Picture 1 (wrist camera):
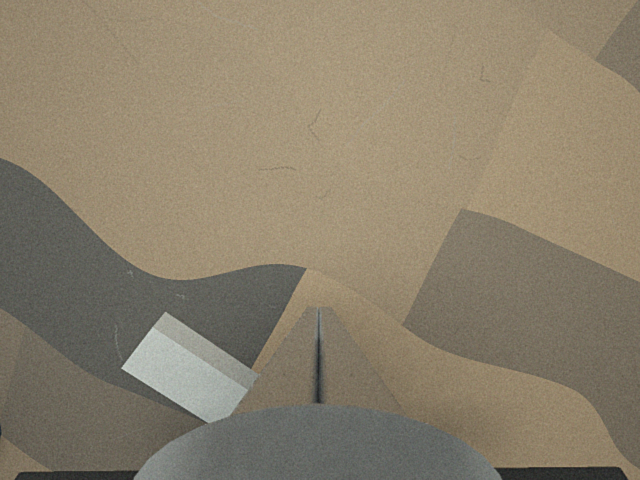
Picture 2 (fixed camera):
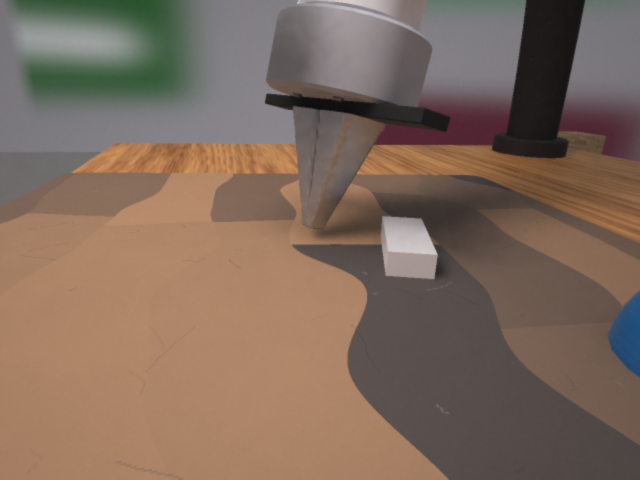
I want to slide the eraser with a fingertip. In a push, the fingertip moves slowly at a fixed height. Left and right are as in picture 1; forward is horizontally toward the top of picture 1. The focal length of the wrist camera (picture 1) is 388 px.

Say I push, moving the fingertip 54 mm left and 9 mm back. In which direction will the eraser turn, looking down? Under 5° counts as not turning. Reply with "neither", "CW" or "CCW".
CCW
